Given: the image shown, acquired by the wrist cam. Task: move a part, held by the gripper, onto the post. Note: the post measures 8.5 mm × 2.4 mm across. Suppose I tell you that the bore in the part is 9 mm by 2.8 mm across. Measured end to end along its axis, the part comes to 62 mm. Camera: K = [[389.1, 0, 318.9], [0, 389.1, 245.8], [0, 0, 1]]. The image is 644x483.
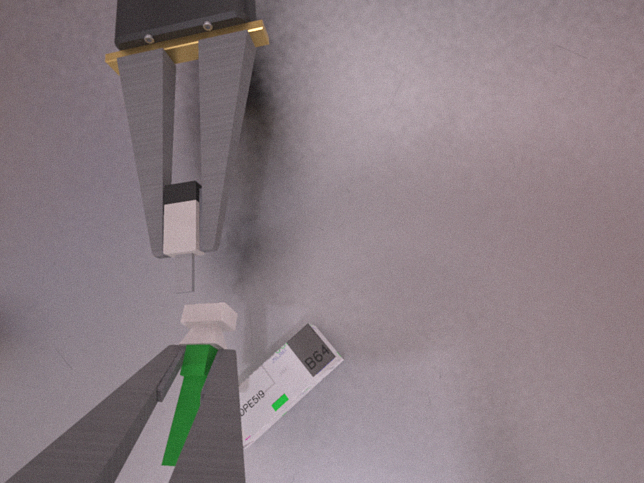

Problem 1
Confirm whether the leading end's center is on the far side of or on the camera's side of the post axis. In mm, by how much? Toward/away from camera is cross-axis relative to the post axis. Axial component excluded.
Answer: Hard to tell from this view: somewhere between 13.0 mm to the camera's side and 2.0 mm to the camera's side. I'd look again from closer, or from another side.
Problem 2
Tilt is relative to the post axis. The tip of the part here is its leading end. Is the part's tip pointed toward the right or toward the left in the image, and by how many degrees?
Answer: Toward the right, 12°
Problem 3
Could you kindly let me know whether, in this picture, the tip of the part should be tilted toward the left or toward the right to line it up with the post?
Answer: The tip should be tilted toward the left.
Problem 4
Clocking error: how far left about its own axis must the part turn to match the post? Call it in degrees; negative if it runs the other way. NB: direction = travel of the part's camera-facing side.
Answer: -4
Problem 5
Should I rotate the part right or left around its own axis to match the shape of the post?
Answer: Right
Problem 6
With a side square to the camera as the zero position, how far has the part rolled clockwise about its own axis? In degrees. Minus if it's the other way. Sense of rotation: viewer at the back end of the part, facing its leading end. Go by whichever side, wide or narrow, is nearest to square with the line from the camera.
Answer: -31
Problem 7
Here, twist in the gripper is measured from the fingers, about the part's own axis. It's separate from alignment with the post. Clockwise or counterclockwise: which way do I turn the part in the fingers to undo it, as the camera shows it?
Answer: clockwise
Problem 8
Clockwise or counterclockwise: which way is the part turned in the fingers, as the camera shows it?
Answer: counterclockwise
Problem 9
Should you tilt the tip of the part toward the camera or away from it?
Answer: toward
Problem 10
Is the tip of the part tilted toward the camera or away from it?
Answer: away
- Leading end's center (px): (211, 309)
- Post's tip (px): (184, 292)
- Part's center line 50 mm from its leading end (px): (186, 431)
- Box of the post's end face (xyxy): [174, 291, 194, 293]
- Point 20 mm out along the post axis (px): (184, 336)
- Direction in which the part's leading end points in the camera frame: [0.05, -0.85, 0.52]
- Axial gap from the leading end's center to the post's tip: 9.2 mm
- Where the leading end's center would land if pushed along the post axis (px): (211, 289)
